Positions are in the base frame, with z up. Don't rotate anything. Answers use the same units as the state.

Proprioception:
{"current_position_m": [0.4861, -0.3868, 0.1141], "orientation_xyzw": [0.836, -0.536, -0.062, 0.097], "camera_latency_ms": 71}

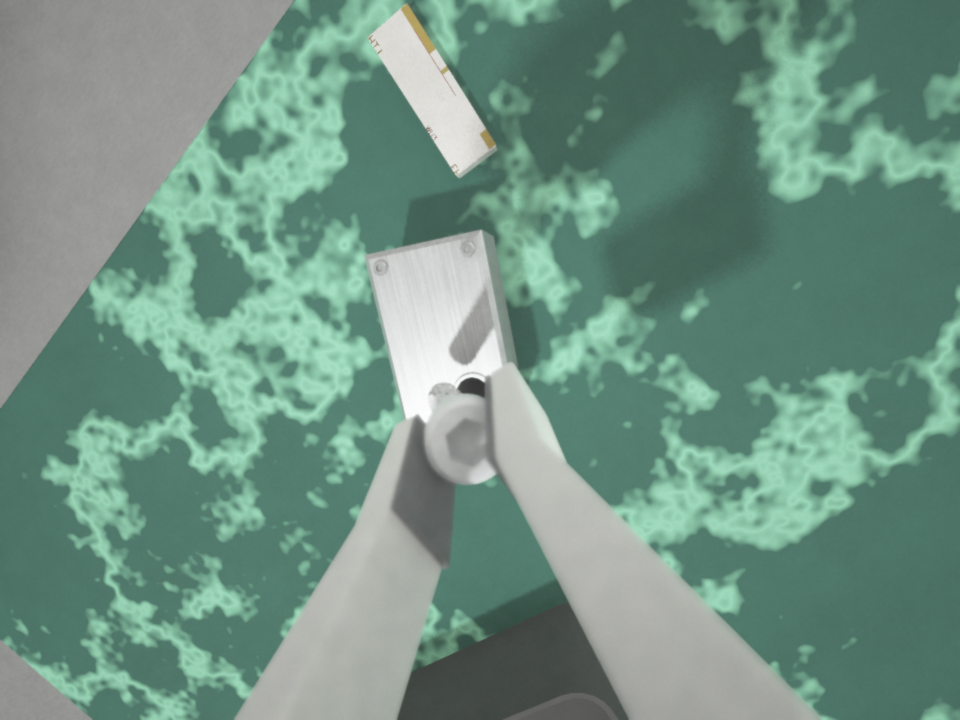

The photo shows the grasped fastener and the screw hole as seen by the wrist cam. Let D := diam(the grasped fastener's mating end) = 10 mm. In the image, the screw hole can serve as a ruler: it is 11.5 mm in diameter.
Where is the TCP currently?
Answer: [0.4861, -0.3868, 0.1141]
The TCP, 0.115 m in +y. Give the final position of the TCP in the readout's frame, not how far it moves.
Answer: [0.4861, -0.2718, 0.1141]
